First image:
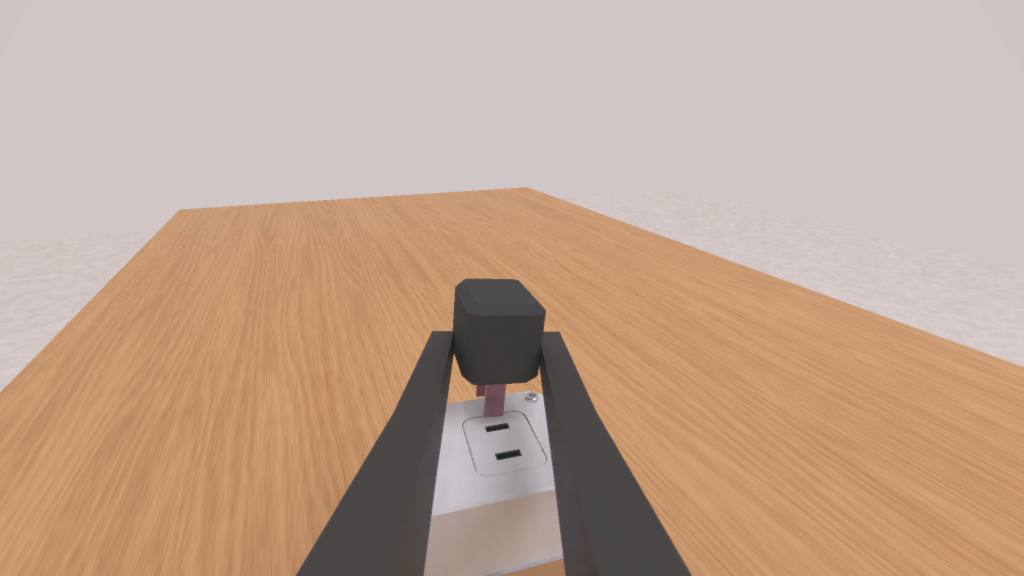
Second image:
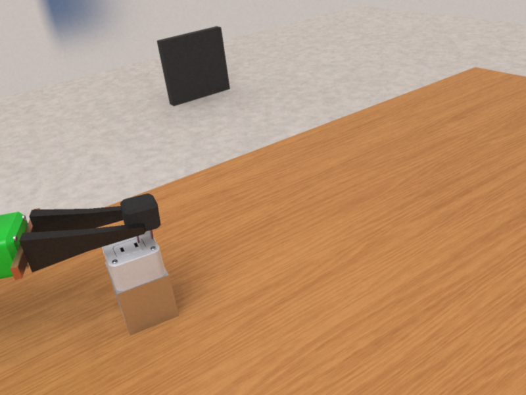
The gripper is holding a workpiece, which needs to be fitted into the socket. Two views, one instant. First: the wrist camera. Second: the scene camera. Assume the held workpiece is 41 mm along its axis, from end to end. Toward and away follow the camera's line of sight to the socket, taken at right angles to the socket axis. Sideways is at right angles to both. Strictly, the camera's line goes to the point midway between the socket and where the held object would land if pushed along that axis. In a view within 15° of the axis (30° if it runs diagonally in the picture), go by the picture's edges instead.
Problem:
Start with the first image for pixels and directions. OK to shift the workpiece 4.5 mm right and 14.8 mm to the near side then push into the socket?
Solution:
No. Tilt the workpiece's top 4.4° left and 4.4° to the near side, pivoting on its leading end. Then make that move, and guide it straight in.

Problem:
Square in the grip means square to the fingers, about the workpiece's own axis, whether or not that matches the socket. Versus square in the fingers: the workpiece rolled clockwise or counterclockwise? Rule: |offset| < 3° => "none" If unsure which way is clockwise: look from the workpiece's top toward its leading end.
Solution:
counterclockwise
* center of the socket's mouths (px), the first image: [502, 440]
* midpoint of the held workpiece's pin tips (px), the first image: [488, 405]
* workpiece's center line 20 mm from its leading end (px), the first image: [493, 351]
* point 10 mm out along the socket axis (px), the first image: [502, 414]
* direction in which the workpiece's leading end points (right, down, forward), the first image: [-0.09, 0.95, 0.31]
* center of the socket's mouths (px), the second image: [129, 247]
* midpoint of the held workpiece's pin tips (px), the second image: [145, 239]
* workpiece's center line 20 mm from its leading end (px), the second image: [141, 221]
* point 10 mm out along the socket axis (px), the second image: [126, 238]
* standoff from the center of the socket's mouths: 2.1 mm
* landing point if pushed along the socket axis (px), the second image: [145, 241]
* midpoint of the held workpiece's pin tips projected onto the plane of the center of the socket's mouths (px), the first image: [488, 410]

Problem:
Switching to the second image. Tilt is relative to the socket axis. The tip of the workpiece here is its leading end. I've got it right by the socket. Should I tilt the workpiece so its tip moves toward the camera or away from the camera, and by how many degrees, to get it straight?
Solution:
Tip toward the camera, 5.1°

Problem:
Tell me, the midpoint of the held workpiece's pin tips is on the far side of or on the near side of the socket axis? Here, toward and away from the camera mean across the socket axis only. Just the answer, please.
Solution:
far side
